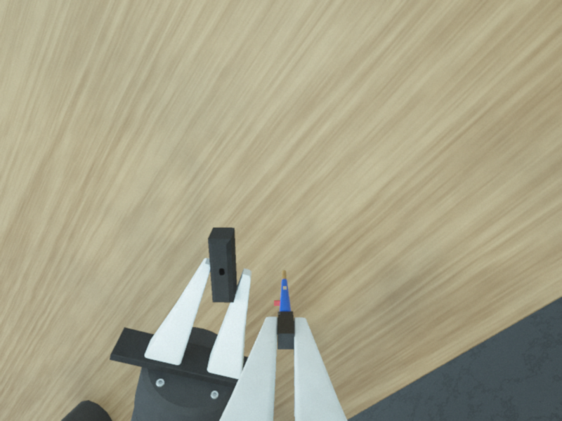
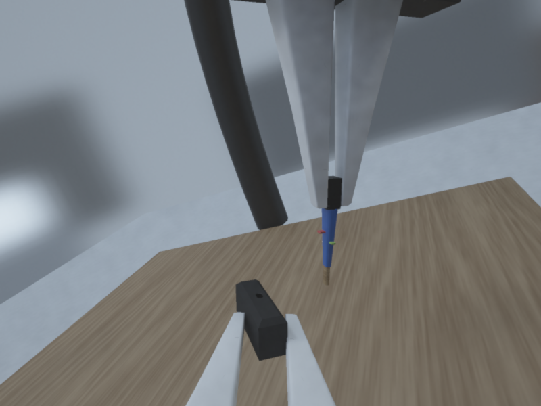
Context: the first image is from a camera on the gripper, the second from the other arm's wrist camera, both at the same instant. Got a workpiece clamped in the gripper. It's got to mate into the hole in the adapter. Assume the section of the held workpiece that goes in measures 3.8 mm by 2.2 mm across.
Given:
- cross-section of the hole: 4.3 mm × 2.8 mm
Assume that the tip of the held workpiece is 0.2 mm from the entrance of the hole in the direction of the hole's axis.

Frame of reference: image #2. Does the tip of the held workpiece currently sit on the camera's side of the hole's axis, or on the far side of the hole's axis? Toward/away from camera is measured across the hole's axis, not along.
Far side
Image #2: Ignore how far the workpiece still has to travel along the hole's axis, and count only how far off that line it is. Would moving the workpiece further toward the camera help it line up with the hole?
Yes
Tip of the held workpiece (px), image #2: (326, 283)
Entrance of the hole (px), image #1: (221, 272)
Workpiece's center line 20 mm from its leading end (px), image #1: (284, 296)
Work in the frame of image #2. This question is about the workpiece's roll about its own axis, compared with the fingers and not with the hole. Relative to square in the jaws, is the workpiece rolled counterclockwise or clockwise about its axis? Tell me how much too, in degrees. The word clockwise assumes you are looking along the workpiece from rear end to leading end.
Can't tell exactly from this view: somewhere between 15° clockwise and 23° counterclockwise. I'd look again from closer, or from another side.
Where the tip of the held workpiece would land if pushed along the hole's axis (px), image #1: (284, 272)
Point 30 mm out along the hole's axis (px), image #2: (257, 228)
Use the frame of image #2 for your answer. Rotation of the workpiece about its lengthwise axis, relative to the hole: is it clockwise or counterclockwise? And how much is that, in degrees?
Can't tell exactly from this view: probably between 21° clockwise and 17° counterclockwise. A closer look or another angle would help.
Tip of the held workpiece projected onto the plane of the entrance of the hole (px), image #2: (326, 283)
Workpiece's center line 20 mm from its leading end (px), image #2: (328, 242)
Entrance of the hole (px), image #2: (259, 295)
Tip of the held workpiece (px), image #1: (284, 273)
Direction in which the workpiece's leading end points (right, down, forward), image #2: [-0.01, 0.98, 0.21]
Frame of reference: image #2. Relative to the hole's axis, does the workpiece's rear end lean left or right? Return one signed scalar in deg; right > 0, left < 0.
1
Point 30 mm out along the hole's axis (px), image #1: (210, 308)
